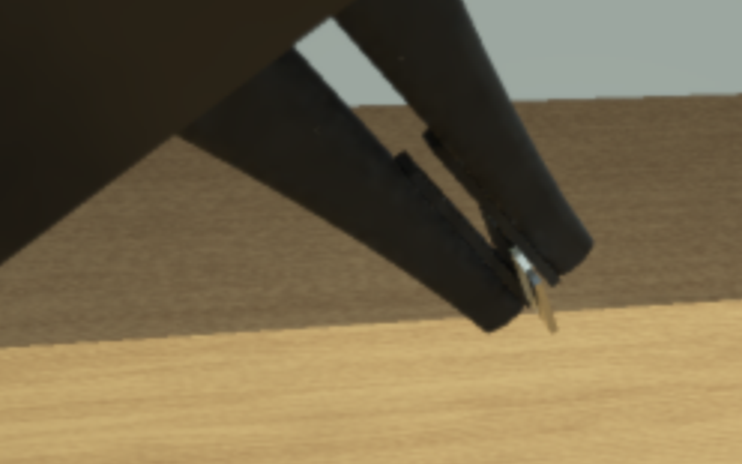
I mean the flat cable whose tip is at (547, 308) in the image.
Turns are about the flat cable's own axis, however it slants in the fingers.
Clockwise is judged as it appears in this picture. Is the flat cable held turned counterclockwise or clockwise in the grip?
clockwise
